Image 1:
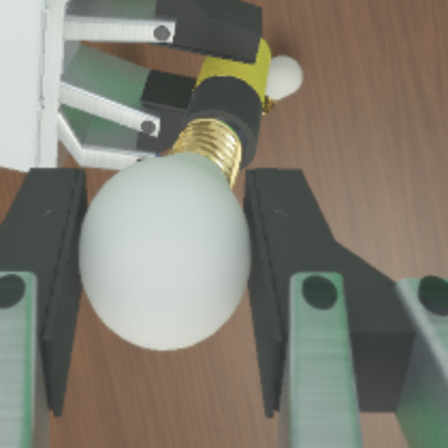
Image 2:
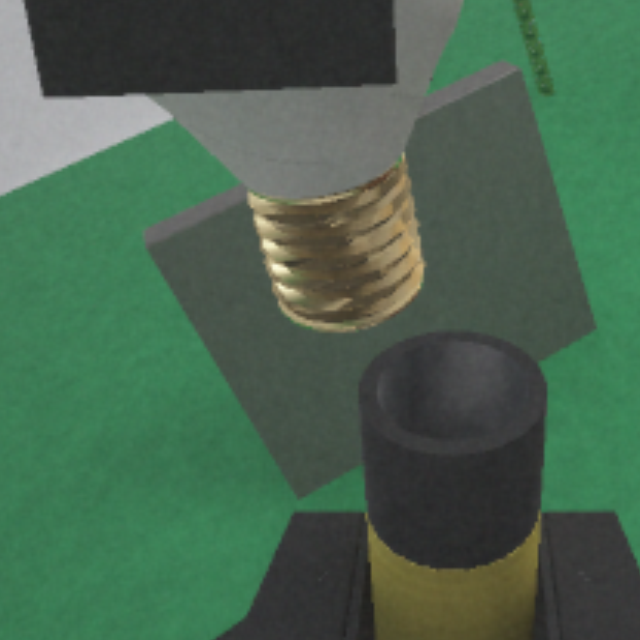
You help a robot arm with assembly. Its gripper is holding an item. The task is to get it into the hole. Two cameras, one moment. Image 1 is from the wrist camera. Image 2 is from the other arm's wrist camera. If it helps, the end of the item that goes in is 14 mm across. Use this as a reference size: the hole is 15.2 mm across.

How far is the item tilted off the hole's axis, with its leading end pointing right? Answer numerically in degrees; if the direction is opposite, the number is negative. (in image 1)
5
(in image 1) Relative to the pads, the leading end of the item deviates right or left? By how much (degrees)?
right, 18°
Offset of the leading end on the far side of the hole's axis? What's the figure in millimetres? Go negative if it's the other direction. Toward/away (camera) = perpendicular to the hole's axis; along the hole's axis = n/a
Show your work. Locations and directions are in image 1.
Image 1: leading end at (211, 145), hole at (217, 142)
Image 2: leading end at (351, 286), hole at (452, 386)
Let g be the gap along the axis, d the offset away from image 1's camera, and s the offset to the right in image 1
s ≈ -1.1 mm
In image 1 it looks 0.9 mm out along the axis: 0.65 g + 0.76 d = 0.9
In image 2 it looks -9.3 mm across the axis (right is positive): 1.0 d + 0.05 s = -9.3
Solving: g = 12.2 mm, d = -9.2 mm
=> -9.2
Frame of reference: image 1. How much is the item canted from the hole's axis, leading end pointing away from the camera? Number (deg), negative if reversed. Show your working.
Leading end at (211, 145)
30 mm back along its center line: (166, 243)
If it were straight, that would be at (179, 262)
The difference has a component of 12.8 px closer to the camera
At about 4.22 px/mm, that's 12.8 / 4.22 = 3.0 mm
Its tail end leans asin(3.0 / 30) = 6° that way, so its leading end points farther from the camera
=> 6
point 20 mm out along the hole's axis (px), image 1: (201, 204)
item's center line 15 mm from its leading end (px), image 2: (319, 142)
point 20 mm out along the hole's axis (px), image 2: (451, 207)
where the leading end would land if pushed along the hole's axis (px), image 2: (359, 391)
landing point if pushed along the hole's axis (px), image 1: (220, 110)
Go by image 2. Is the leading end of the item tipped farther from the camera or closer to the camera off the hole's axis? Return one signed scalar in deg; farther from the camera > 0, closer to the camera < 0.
5
